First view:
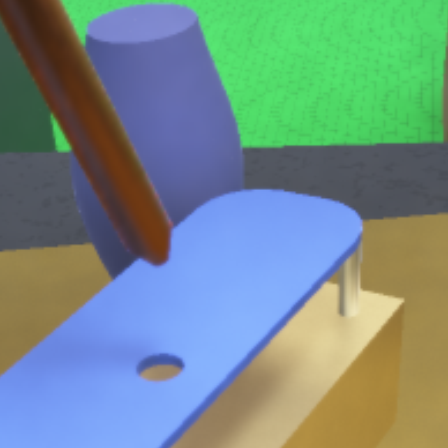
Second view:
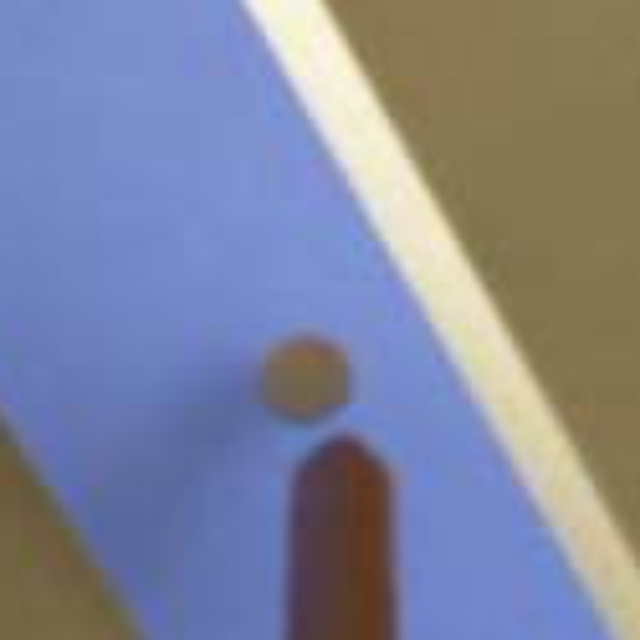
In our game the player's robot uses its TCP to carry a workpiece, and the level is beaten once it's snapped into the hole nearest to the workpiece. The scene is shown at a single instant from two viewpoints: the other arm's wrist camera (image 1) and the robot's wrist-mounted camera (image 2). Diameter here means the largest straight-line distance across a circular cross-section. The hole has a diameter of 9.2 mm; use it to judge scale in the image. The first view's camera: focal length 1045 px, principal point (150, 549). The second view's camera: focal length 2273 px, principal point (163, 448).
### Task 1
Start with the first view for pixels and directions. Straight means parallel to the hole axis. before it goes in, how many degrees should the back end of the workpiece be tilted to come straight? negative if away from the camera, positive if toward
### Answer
-6°
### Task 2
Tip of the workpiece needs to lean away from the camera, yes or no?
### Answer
No
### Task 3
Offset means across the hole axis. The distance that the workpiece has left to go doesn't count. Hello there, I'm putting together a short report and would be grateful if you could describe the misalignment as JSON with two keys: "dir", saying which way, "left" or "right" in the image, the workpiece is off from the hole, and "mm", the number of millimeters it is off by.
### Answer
{"dir": "right", "mm": 2}
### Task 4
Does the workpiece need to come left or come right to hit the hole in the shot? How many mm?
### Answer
Left, 2 mm
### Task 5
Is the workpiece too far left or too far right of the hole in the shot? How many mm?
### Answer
Right, 2 mm
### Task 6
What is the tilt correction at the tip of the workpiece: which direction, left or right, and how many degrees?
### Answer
Left, 18°
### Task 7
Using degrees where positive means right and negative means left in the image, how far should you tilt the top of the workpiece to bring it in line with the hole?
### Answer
18°
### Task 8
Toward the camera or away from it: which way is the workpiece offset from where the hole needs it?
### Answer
Toward
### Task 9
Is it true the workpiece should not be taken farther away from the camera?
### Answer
No
